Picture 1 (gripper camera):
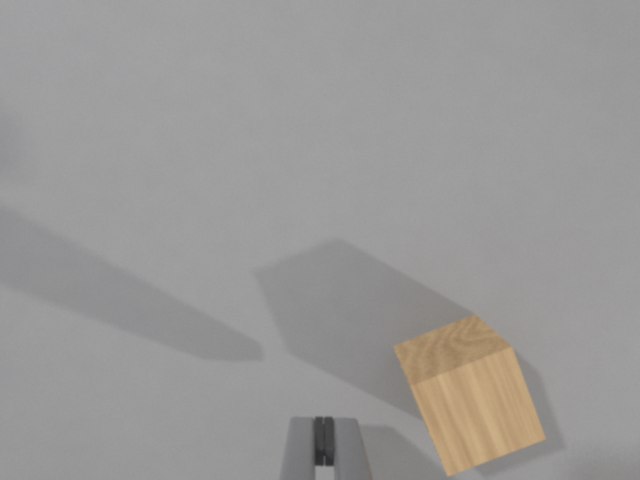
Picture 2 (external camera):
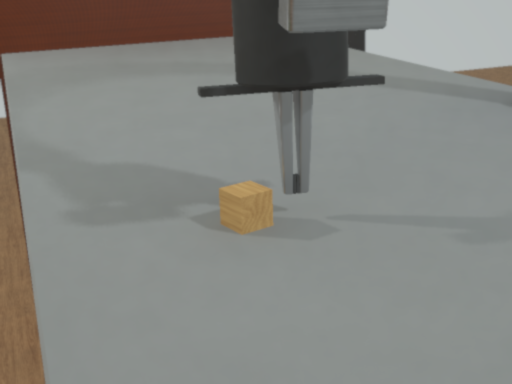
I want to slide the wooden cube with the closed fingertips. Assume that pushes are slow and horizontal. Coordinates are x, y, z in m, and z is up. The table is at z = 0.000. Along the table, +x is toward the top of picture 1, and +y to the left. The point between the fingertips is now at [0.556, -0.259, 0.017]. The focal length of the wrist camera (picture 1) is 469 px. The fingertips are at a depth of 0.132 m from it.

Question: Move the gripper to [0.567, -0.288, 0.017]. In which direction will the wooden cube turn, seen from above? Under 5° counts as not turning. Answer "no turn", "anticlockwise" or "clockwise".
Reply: clockwise

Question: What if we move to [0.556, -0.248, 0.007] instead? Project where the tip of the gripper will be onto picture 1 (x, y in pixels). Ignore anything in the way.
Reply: [285, 406]
